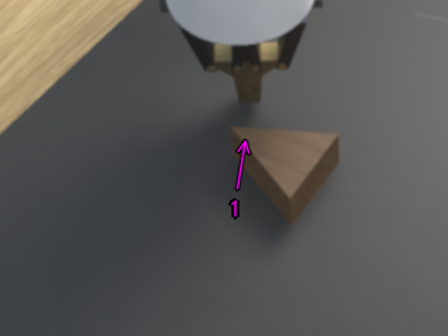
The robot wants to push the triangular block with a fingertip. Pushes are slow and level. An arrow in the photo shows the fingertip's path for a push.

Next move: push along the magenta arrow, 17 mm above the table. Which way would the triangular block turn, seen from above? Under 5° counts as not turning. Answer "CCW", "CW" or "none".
CW
